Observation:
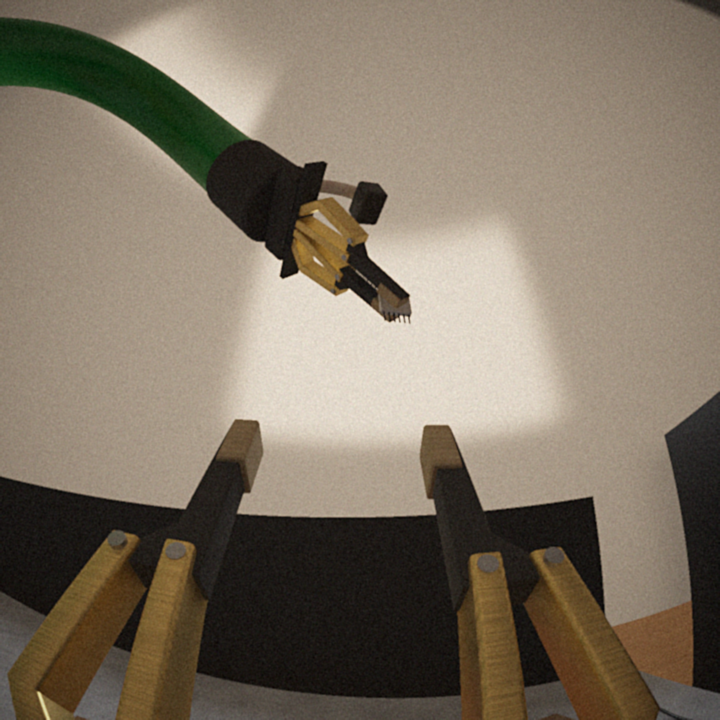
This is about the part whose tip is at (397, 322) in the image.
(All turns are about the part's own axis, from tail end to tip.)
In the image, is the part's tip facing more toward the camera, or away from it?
Toward
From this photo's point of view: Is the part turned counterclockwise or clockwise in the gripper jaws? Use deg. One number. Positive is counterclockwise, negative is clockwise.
+6
